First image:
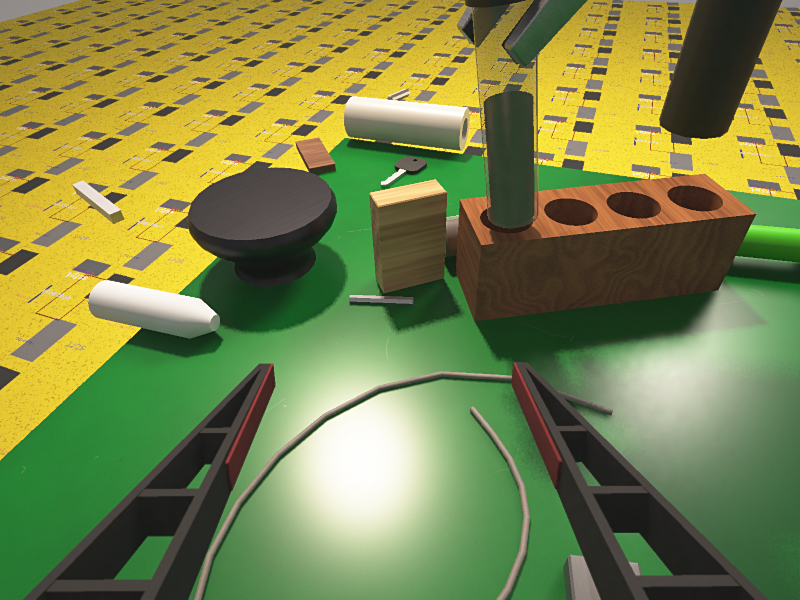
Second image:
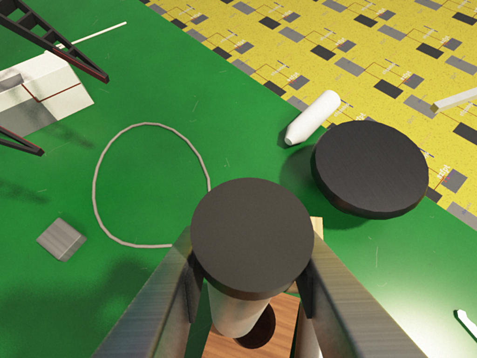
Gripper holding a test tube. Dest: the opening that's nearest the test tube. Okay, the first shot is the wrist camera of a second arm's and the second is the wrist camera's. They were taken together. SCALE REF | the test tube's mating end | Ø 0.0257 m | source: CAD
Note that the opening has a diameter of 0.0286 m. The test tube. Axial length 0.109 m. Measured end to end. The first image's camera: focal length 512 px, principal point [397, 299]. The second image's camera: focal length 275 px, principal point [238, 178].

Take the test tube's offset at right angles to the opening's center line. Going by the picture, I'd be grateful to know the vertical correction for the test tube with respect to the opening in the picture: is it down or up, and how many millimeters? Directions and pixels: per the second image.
Down, 3.8 mm
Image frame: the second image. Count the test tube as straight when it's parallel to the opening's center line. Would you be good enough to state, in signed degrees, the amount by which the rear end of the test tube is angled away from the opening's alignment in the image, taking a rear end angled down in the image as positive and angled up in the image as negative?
-7°
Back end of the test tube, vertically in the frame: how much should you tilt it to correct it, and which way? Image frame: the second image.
7°, down
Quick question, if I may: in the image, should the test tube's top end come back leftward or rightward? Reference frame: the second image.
It should come back 5° leftward.
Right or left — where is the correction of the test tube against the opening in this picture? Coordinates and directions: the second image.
Right
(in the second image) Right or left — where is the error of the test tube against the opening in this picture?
Left
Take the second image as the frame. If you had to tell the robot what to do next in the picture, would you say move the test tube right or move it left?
I'd say move it right.
